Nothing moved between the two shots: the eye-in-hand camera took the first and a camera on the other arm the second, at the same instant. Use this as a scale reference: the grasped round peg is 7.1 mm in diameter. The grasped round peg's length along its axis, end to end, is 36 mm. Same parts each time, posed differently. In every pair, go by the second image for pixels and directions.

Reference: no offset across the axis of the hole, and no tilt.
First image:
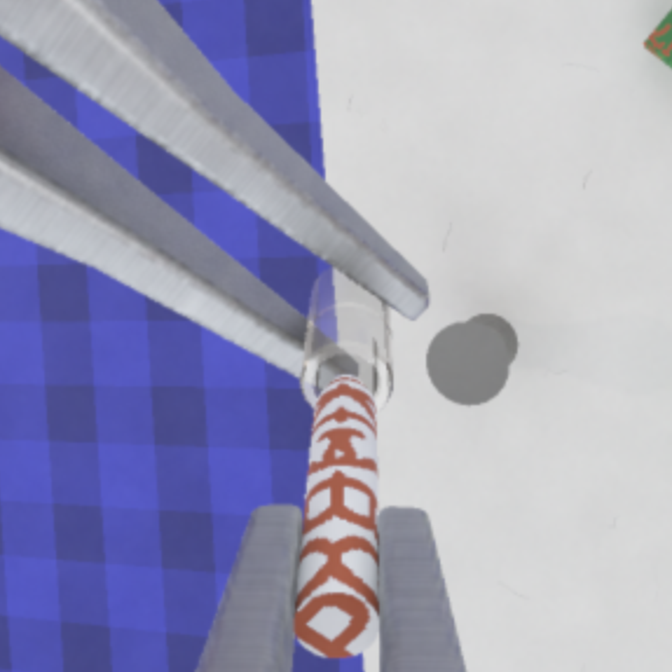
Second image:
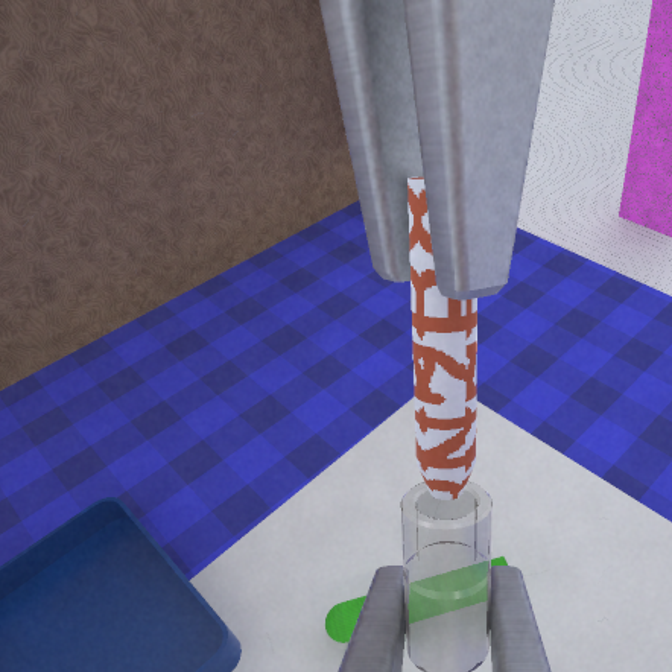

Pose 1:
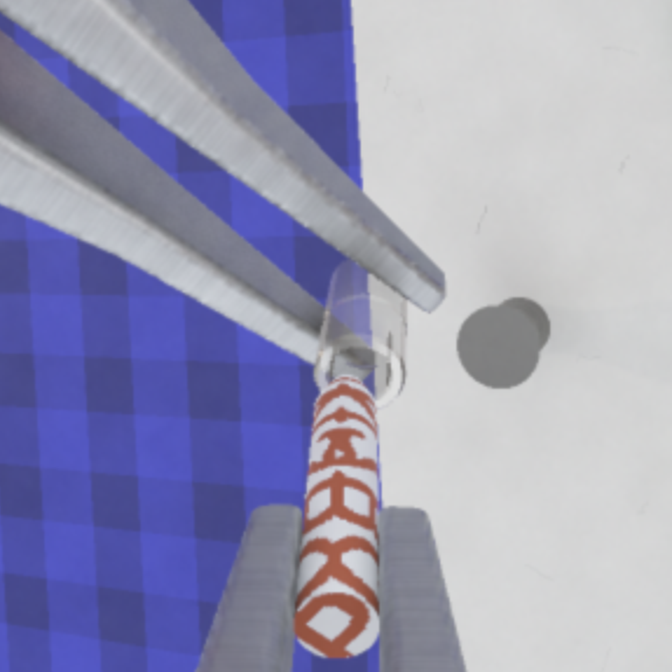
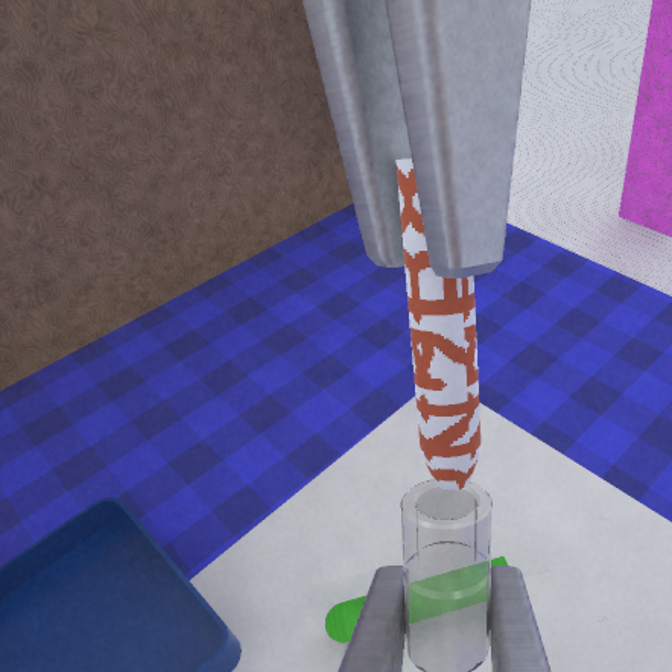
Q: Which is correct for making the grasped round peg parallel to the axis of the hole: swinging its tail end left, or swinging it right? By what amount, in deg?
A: right, 3°

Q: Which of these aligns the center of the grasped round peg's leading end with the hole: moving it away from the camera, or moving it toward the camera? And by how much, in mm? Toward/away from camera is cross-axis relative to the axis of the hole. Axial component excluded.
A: away, 1.1 mm

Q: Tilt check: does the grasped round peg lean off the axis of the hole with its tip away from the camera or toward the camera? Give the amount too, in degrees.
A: toward, 1°
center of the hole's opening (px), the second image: (446, 499)
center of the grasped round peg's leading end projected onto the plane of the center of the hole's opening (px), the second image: (453, 504)
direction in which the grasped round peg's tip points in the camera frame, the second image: [0.05, 0.94, 0.34]
